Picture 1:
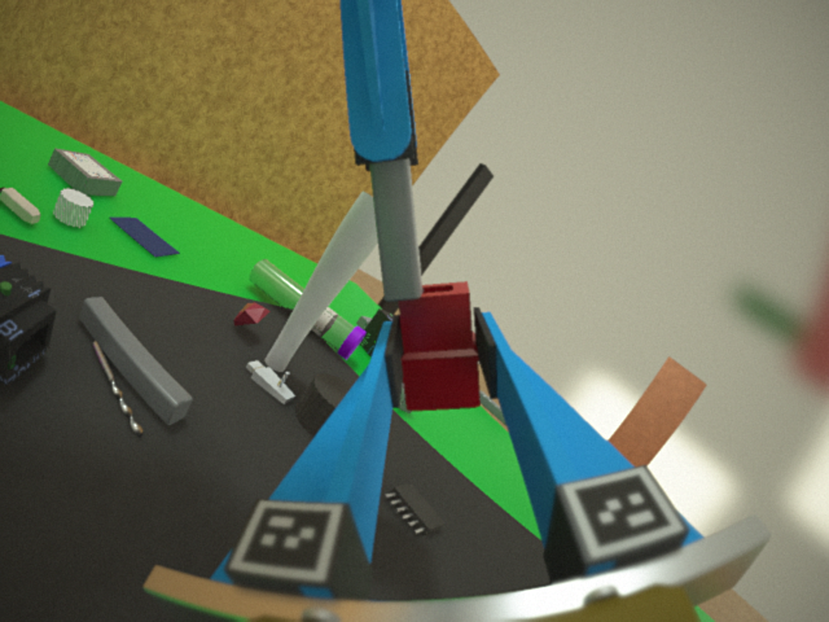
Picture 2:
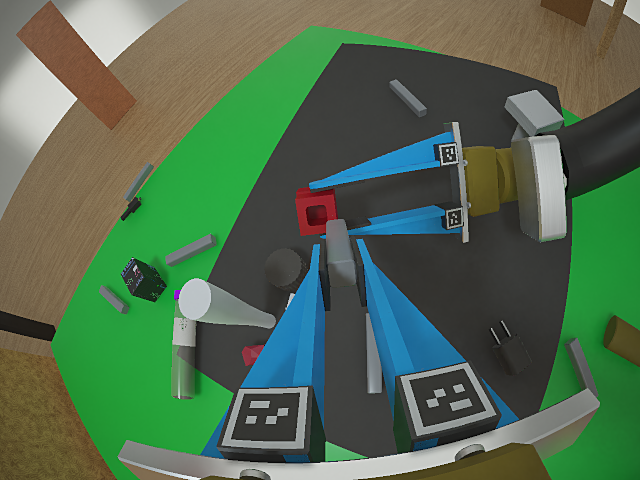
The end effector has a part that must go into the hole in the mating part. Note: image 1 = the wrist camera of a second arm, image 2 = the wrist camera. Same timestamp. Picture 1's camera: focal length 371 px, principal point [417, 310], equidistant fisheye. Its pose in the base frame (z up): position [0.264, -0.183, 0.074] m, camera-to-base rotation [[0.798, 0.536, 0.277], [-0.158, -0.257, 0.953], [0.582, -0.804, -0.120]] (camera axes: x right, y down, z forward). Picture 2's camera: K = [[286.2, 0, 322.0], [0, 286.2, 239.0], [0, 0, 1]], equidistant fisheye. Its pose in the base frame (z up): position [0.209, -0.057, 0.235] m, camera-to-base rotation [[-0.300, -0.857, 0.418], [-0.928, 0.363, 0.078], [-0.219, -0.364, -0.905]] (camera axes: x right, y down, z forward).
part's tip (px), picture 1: [404, 297]
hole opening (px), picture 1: [435, 289]
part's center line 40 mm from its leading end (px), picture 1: [392, 185]
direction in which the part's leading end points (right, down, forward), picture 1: [0.10, 0.97, 0.23]
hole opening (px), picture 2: [316, 215]
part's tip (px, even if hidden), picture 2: [336, 228]
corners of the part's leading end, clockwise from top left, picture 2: [326, 221], [343, 219], [345, 235], [329, 237]
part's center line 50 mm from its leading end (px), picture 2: [339, 255]
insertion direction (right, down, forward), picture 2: [0.01, -0.31, 0.95]
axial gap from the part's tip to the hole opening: 0.2 mm
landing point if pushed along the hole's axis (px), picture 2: [336, 228]
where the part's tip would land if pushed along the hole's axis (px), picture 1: [404, 297]
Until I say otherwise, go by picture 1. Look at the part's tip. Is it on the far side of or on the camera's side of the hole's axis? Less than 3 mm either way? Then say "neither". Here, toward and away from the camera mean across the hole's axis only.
camera's side
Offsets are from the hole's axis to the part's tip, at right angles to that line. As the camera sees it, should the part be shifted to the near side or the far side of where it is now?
the far side
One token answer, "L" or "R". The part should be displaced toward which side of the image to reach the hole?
R
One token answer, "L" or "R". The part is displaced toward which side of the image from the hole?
L
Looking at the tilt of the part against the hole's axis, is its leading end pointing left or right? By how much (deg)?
0°
